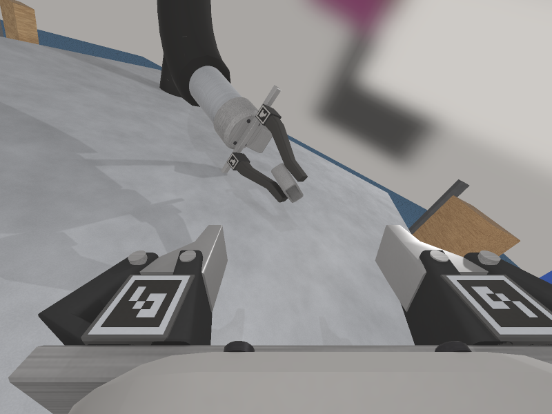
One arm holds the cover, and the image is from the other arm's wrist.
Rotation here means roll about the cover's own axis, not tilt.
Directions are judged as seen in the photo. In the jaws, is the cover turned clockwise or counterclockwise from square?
Clockwise
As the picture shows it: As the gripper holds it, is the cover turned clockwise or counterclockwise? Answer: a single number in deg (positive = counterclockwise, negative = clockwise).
-27
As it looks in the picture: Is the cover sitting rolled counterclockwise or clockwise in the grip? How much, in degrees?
27 degrees clockwise
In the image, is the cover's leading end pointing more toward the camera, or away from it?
Toward
